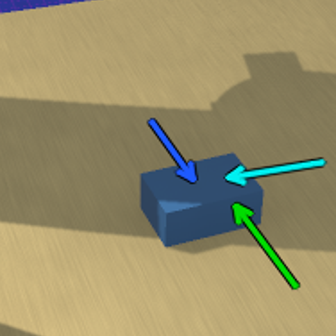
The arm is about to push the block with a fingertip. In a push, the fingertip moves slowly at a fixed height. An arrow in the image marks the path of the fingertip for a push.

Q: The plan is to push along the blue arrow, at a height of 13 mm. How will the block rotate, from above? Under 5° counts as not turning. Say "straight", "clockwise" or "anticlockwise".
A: straight
